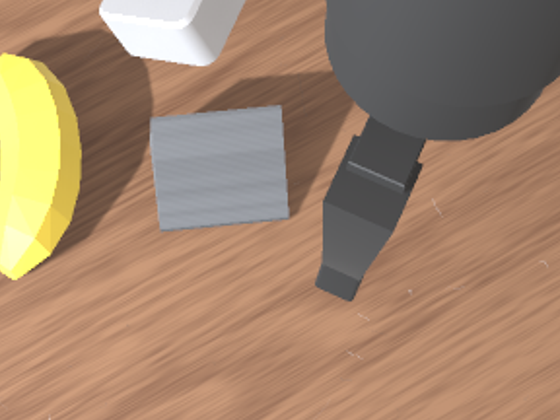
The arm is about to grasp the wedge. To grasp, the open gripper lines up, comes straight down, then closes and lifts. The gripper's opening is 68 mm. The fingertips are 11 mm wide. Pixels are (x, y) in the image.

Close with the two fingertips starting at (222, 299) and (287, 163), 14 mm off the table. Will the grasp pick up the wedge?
No.
